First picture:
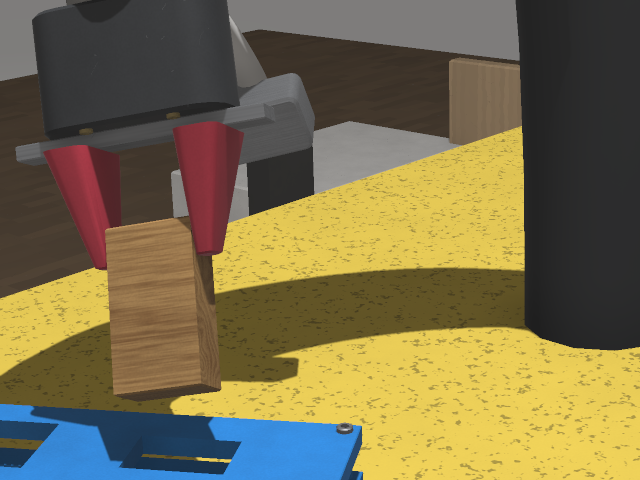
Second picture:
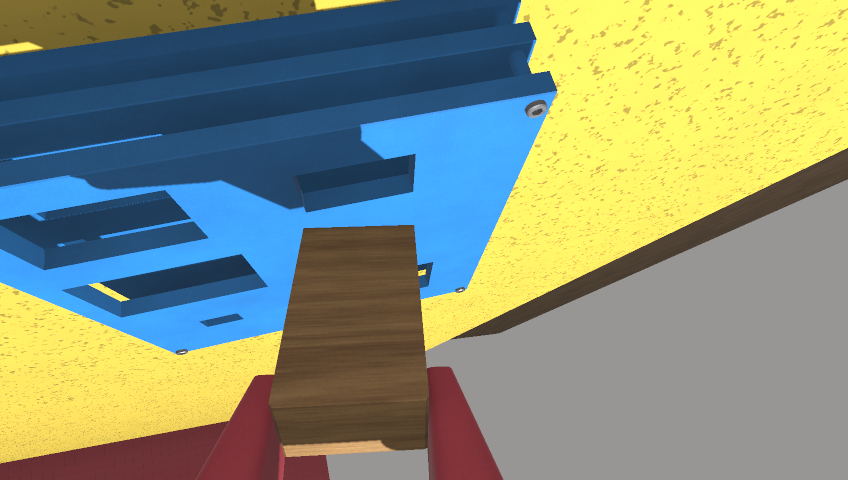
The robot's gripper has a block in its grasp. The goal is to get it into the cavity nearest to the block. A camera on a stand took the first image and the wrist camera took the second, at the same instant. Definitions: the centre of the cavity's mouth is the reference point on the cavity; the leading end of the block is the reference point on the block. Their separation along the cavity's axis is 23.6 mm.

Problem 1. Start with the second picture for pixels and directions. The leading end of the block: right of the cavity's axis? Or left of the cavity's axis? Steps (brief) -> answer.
Leading end at [361, 251], cavity at [357, 184]
Gap along the axis ≈ 23.6 mm
Pushed straight in, it lands at [347, 186]
Its miss has a component of 10.2 px left
Scale that way ≈ 3.03 px/mm
Offset = 10.2 / 3.03 = 3.4 mm
So: Left
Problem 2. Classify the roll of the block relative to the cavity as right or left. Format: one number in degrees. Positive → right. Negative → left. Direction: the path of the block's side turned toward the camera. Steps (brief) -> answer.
Across its leading end, its midline runs from [310, 253] to [411, 249]
Matched to the cavity, that would run from [310, 254] to [411, 248]
So it's rolled about 2° right
So: 2
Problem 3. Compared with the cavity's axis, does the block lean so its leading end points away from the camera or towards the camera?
Away
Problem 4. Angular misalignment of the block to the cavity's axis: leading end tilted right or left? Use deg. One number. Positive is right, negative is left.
9
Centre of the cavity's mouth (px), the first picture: [181, 454]
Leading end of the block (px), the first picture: [168, 394]
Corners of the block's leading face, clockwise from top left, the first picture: [116, 396], [200, 385], [219, 391], [137, 401]
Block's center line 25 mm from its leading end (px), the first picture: [164, 325]
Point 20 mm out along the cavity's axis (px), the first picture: [177, 404]
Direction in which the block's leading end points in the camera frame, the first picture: [0.09, 0.97, -0.24]
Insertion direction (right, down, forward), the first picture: [0.03, 0.95, 0.31]
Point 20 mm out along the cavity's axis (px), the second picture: [369, 239]
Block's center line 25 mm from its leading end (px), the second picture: [358, 308]
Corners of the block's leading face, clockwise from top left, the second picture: [306, 228], [411, 225], [411, 272], [314, 275]
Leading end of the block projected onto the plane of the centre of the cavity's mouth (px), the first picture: [172, 453]
